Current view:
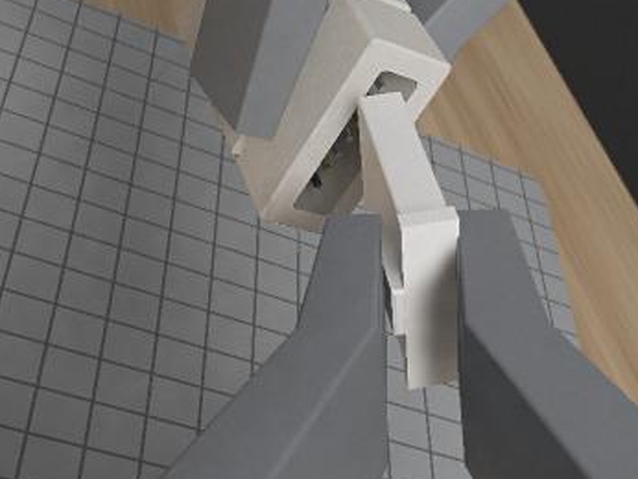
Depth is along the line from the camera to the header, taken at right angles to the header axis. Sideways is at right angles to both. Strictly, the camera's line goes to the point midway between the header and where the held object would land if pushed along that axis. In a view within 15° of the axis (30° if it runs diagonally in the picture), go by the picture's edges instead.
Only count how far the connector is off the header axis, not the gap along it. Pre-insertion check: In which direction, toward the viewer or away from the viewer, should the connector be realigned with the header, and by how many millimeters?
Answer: Toward the viewer, 1.9 mm
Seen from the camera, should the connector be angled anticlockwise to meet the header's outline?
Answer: No
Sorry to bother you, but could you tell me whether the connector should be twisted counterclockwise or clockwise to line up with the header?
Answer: Clockwise
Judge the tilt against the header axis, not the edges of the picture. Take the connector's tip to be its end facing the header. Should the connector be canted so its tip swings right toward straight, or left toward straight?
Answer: Left
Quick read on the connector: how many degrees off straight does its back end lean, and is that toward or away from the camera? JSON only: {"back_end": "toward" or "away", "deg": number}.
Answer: {"back_end": "toward", "deg": 10}
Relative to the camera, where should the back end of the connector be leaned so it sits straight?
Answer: Away from the camera
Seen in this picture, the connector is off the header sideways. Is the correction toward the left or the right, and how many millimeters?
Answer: Toward the left, 1.7 mm
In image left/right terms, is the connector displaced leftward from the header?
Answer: No
